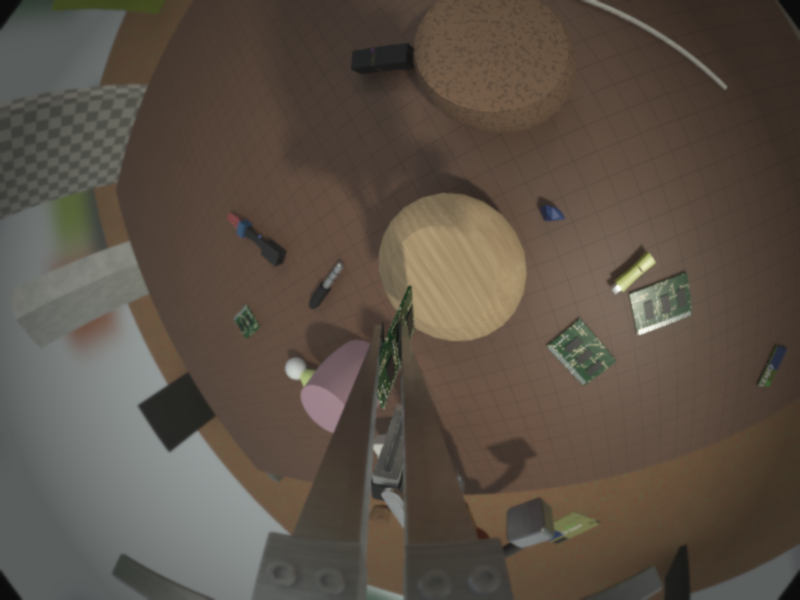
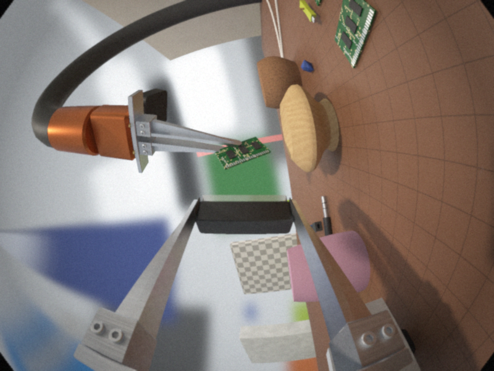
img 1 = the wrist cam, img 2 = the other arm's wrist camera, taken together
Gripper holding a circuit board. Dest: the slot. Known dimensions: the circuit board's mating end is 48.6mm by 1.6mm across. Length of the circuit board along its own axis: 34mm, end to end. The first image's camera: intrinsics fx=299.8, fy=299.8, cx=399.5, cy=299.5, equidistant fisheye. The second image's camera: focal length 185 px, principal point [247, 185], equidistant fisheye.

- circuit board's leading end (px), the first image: [399, 366]
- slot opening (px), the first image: [397, 438]
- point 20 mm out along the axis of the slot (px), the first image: [397, 414]
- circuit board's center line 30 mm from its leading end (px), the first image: [393, 329]
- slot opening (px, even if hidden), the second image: [244, 201]
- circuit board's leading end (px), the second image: [248, 160]
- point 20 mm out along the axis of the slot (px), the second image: [244, 182]
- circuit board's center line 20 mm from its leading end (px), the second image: [240, 150]
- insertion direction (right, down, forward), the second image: [0.00, 0.69, -0.72]
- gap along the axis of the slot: 0.051 m
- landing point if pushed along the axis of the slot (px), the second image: [249, 201]
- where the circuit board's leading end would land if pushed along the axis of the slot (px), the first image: [398, 433]
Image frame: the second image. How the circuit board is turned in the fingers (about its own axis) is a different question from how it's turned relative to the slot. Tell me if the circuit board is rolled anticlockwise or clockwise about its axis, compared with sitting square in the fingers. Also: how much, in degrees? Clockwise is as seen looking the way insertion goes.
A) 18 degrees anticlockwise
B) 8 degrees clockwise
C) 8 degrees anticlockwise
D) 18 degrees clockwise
D
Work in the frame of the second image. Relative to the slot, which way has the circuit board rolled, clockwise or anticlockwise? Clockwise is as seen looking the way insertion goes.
clockwise
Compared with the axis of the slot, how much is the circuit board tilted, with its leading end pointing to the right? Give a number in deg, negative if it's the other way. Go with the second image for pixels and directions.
24
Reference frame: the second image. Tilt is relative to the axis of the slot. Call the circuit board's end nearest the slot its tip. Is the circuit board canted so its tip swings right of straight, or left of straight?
Right
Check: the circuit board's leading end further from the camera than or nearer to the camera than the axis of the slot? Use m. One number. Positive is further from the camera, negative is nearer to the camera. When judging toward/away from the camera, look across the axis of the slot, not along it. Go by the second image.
0.000
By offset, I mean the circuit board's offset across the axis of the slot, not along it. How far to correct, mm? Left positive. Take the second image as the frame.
3 mm
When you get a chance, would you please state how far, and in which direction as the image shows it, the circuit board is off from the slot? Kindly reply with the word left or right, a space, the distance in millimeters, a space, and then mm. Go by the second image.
right 3 mm
